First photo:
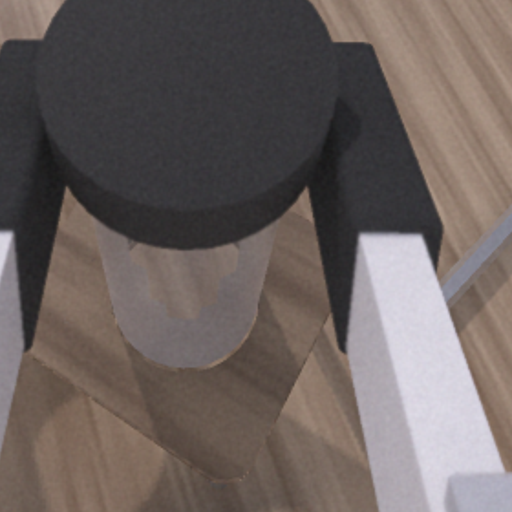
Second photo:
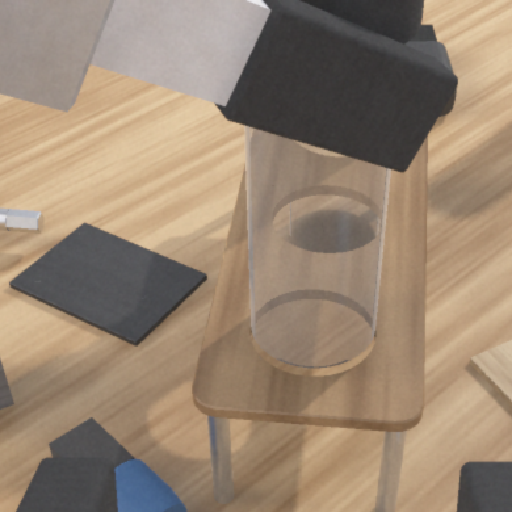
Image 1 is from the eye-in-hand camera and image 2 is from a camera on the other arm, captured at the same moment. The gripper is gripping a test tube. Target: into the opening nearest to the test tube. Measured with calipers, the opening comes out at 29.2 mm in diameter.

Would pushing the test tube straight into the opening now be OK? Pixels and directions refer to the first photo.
Yes. It's lined up and straight, so push it straight in.
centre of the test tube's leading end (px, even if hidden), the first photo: (185, 290)
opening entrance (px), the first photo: (185, 292)
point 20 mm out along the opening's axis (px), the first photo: (185, 259)
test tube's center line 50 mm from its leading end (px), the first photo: (186, 191)
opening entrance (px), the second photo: (313, 330)
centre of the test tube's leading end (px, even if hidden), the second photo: (313, 326)
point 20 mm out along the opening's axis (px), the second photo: (315, 263)
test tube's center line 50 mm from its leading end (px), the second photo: (319, 137)
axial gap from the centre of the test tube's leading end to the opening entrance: 1 mm
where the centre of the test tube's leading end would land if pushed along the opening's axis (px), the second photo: (313, 330)
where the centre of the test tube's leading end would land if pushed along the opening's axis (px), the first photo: (185, 292)
